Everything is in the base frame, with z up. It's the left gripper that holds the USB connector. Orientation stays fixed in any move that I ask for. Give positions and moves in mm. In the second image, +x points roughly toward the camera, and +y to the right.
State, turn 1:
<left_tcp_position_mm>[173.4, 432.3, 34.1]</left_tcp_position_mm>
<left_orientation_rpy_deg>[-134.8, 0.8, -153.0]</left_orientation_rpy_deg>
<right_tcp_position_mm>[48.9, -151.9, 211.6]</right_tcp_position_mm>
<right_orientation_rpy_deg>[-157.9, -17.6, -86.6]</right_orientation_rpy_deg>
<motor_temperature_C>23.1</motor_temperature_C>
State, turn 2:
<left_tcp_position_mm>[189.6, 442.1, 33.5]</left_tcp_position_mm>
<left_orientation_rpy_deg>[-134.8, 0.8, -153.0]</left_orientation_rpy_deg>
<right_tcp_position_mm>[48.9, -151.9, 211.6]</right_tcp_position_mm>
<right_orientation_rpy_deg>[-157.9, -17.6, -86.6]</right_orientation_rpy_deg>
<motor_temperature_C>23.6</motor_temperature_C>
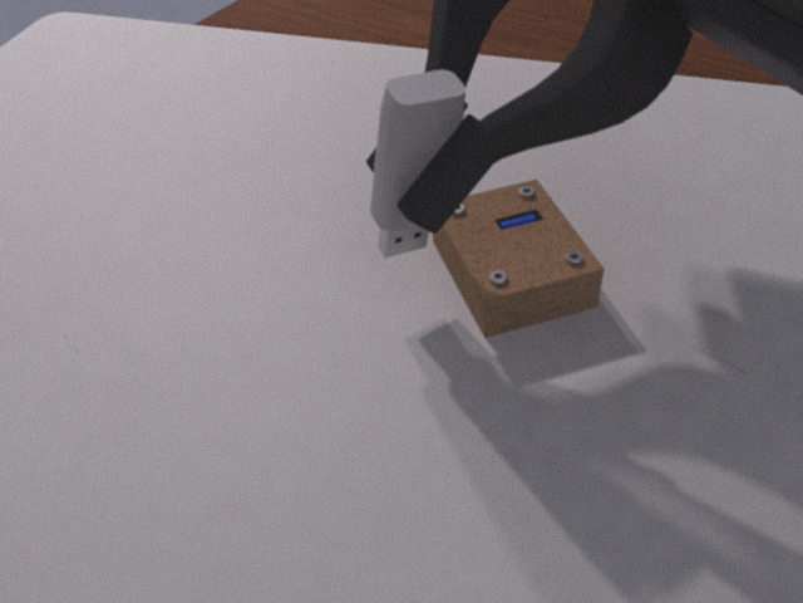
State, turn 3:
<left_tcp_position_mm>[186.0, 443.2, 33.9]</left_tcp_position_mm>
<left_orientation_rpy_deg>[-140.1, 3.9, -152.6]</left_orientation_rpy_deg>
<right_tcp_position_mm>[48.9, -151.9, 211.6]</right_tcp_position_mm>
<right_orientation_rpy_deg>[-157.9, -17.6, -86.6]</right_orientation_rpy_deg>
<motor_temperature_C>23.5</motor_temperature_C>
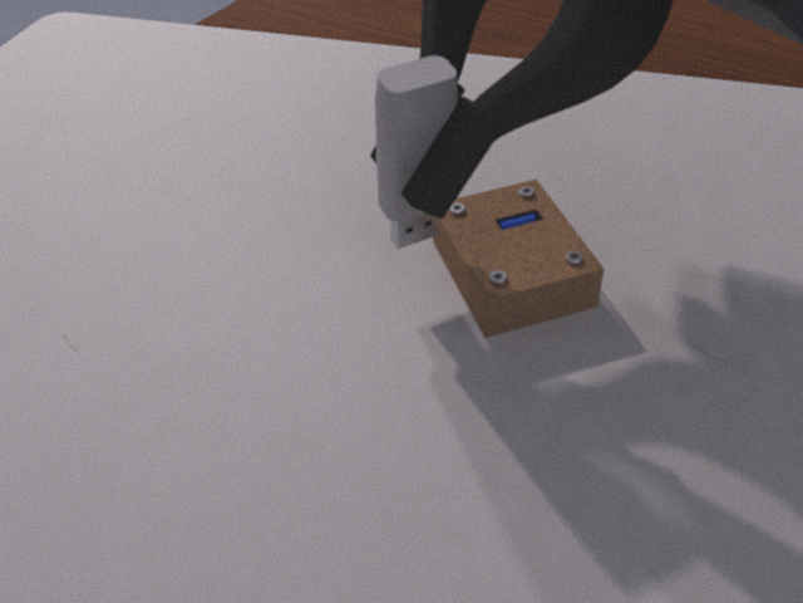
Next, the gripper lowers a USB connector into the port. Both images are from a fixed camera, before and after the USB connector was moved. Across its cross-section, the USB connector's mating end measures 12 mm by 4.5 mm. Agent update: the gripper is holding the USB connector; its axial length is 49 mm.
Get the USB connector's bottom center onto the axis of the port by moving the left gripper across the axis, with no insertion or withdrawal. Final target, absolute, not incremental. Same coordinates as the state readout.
[176.9, 470.6, 33.9]
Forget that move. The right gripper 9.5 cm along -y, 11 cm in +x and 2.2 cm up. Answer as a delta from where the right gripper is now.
[110.0, -95.0, 22.0]
